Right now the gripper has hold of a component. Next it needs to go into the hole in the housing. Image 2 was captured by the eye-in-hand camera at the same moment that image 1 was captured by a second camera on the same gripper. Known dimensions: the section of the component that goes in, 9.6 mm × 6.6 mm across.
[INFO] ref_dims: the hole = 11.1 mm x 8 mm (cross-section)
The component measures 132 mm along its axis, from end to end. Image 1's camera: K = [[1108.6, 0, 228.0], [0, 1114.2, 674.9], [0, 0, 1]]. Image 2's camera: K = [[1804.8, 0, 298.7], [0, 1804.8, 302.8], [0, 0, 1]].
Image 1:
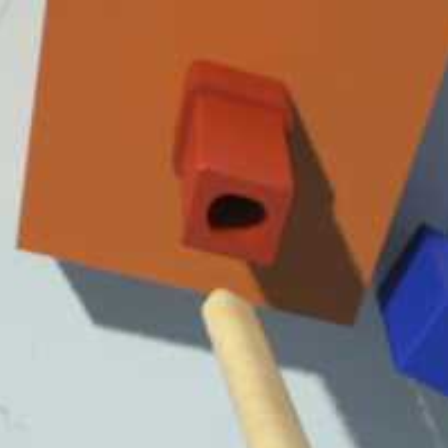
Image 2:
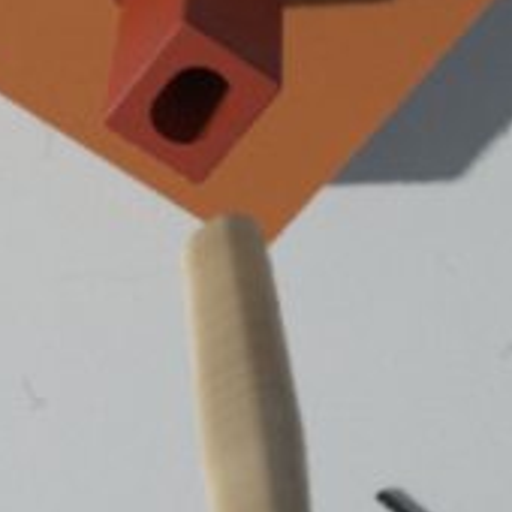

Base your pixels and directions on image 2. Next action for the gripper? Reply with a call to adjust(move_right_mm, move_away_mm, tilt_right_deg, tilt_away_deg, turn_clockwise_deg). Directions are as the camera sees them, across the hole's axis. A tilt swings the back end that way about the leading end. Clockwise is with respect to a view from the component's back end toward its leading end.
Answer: adjust(-4.6, -4.1, -5, 8, -21)
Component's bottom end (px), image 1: (225, 302)
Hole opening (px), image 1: (237, 218)
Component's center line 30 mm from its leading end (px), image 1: (262, 402)
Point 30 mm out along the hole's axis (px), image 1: (242, 297)
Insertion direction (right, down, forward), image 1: [-0.02, -0.70, 0.71]
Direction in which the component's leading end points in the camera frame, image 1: [-0.19, -0.72, 0.67]
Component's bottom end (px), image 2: (222, 232)
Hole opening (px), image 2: (191, 105)
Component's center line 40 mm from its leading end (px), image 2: (249, 419)
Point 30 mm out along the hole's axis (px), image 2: (177, 246)
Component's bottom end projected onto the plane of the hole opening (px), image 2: (227, 139)
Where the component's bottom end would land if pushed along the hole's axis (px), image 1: (222, 250)

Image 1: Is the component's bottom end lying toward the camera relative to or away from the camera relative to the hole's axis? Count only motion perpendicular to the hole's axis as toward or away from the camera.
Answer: Away

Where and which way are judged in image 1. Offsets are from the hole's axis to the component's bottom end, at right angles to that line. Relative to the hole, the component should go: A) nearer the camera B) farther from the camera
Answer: A

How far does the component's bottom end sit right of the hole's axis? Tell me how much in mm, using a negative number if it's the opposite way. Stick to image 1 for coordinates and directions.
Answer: -2.9

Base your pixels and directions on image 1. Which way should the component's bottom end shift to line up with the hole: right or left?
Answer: Right
